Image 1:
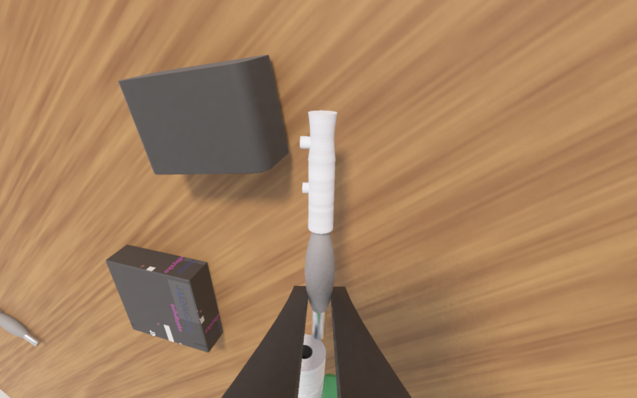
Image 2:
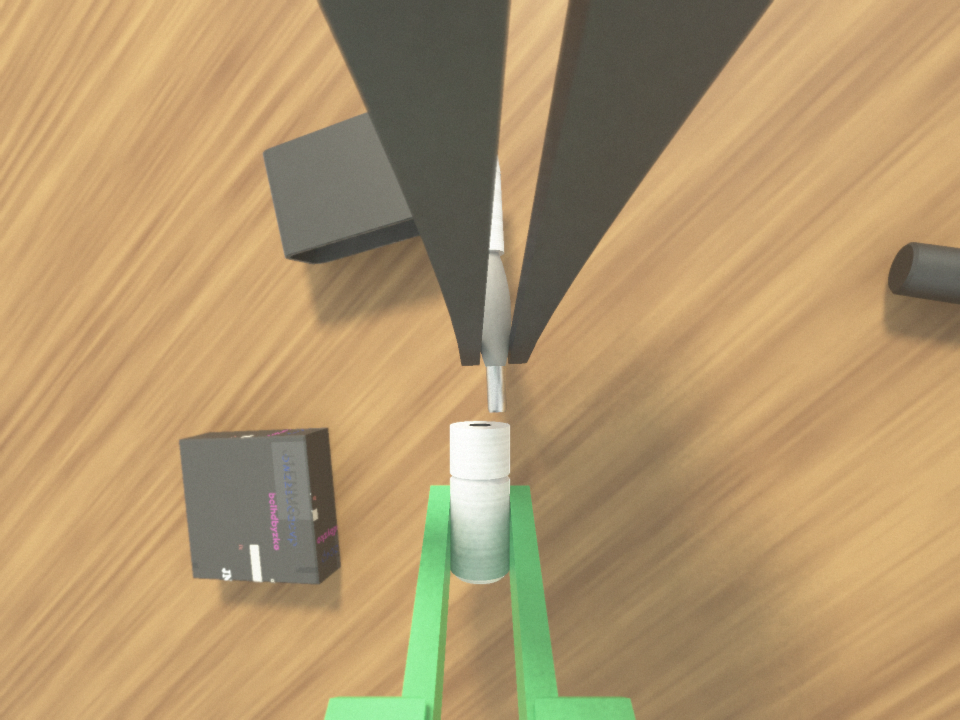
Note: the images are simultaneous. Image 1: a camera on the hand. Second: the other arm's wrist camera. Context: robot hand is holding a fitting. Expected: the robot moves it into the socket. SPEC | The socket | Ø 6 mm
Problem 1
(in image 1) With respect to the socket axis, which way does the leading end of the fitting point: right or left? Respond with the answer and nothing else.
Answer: right
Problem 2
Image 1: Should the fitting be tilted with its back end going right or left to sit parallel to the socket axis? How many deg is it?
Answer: 2 degrees right
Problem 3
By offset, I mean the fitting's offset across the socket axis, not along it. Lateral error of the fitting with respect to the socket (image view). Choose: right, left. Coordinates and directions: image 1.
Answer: Right
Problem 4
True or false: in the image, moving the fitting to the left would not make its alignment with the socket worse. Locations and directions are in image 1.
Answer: True
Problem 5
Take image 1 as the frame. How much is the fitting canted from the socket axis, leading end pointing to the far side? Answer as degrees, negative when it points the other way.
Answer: -6
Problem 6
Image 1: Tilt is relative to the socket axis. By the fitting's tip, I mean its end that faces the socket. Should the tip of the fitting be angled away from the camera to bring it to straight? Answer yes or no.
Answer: yes
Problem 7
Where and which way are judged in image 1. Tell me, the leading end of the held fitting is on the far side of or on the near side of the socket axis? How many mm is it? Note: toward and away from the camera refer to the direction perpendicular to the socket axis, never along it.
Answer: 5 mm to the far side
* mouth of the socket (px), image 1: [304, 351]
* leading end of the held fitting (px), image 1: [318, 335]
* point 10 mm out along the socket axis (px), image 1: [305, 331]
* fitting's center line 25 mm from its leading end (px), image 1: [319, 277]
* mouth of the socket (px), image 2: [480, 425]
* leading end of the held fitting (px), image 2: [497, 412]
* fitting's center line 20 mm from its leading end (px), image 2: [494, 338]
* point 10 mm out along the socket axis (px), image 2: [480, 386]
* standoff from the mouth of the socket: 3 mm
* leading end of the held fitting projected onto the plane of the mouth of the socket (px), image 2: [497, 422]
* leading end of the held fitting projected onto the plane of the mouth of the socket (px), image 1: [318, 340]
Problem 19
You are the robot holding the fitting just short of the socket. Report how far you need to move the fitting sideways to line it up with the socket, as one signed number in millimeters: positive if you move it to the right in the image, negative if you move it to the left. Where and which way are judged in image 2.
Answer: -5 mm
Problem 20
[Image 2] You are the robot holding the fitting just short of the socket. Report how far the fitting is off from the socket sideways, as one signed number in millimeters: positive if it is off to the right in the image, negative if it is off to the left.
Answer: +5 mm
